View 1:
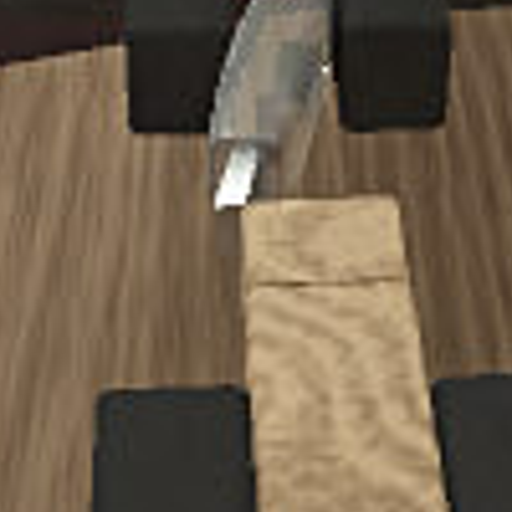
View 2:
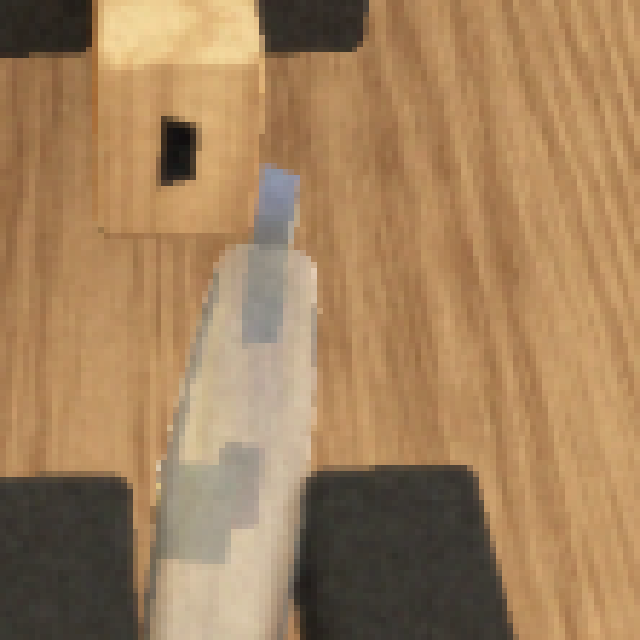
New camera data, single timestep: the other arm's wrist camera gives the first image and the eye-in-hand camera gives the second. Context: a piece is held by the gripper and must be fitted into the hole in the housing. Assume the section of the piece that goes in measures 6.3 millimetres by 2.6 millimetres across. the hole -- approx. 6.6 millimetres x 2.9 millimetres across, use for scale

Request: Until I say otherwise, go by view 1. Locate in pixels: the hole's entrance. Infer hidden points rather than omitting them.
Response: (318, 273)
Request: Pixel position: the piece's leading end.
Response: (229, 231)
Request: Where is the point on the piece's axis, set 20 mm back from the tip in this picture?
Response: (263, 119)
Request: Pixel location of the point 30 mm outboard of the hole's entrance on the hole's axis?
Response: (297, 69)
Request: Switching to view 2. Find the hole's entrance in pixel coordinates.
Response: (178, 152)
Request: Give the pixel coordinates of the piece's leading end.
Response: (280, 196)
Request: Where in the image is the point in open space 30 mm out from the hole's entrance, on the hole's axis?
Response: (203, 422)
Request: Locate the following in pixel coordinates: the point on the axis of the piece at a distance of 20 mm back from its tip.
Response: (248, 400)
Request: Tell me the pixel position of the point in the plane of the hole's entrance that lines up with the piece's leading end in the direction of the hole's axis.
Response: (273, 150)
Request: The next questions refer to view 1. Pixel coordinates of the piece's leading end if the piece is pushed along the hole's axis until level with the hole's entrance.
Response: (231, 276)
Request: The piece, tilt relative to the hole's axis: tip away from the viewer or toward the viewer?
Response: toward
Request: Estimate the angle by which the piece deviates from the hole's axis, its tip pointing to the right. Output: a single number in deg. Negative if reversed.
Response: -10
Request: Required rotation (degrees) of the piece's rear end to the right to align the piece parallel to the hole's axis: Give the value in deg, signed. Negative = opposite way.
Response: -10
